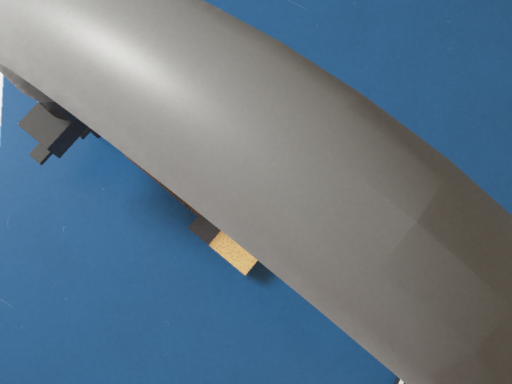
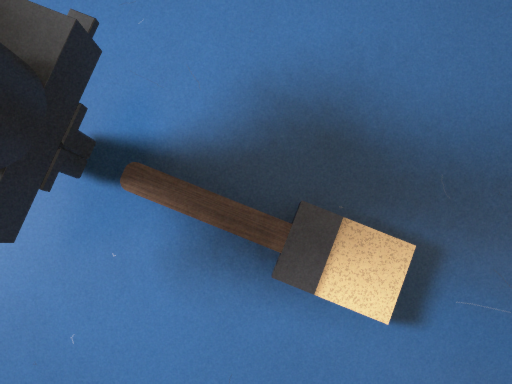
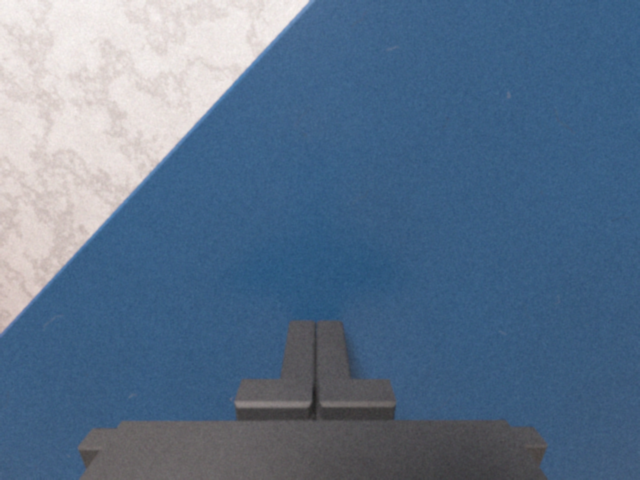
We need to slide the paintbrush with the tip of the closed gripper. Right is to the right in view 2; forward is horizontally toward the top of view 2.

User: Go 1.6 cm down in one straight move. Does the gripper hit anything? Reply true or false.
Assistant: true
